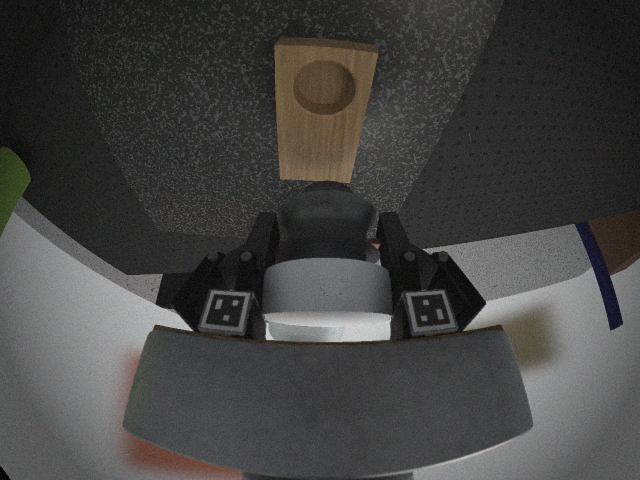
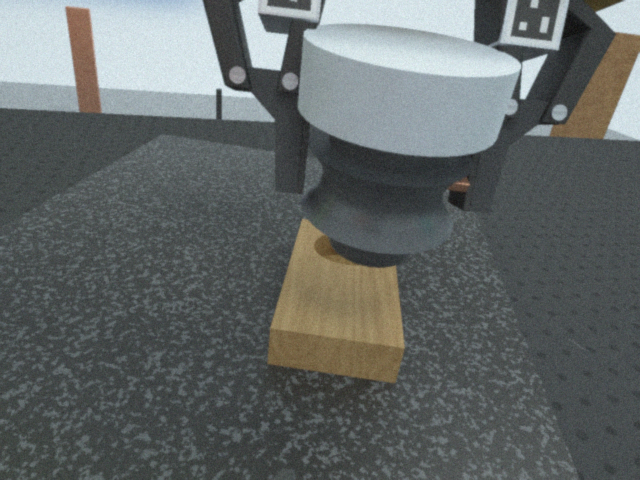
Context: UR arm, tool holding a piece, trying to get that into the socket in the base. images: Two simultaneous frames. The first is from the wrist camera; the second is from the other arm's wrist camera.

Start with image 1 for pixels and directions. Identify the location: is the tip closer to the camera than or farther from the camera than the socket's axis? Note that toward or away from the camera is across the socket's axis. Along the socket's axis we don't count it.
Farther

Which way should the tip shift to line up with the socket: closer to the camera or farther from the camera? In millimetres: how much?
Closer, 48.4 mm

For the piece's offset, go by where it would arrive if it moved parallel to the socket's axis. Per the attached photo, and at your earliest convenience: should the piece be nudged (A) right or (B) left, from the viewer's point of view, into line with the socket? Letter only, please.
B

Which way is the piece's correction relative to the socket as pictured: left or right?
Left

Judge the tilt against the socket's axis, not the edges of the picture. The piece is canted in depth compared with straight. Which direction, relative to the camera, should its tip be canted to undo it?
Away from the camera
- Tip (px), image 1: [327, 196]
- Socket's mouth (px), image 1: [324, 90]
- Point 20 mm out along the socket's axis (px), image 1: [323, 109]
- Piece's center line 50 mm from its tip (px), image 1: [326, 288]
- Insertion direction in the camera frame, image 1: [0.00, -0.84, 0.55]
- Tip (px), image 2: [369, 242]
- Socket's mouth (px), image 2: [346, 246]
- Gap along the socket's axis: 29.2 mm
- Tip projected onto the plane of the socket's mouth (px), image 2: [357, 309]
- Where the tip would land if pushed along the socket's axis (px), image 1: [327, 161]
